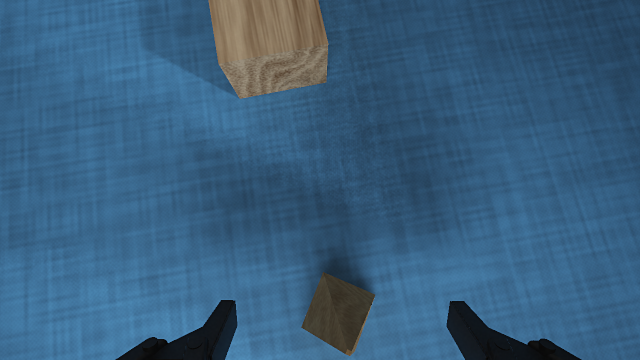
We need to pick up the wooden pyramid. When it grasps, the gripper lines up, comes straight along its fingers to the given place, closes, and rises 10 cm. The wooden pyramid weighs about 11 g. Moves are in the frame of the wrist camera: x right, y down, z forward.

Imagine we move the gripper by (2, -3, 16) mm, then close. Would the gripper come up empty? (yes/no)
no
